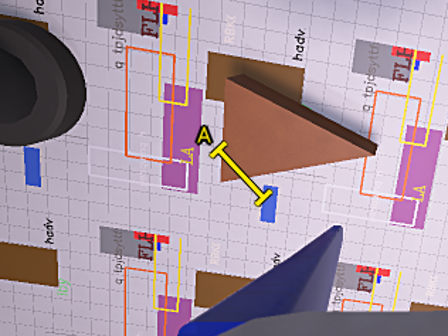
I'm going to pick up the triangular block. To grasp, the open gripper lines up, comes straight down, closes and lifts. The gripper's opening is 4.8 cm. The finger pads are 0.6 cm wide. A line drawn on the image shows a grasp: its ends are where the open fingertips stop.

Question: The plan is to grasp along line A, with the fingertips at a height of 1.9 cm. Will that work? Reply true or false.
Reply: false
